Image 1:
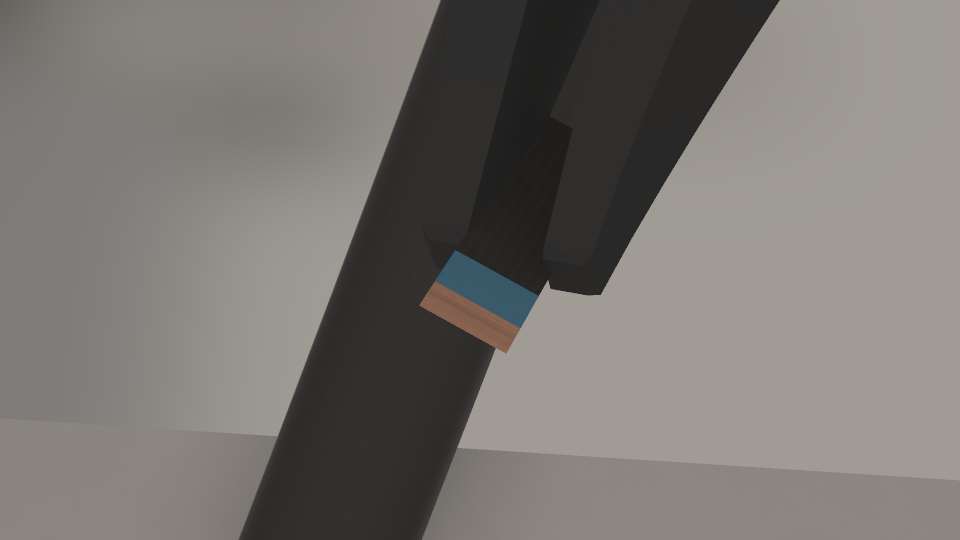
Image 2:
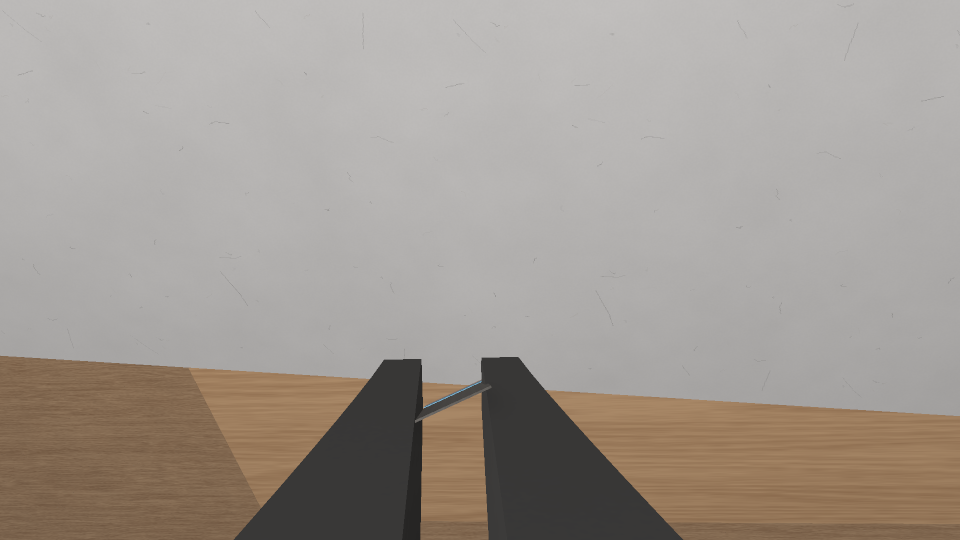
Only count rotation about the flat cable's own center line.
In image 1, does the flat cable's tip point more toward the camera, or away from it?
Toward

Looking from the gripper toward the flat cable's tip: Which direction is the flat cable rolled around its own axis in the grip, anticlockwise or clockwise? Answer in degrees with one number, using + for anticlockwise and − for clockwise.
+23
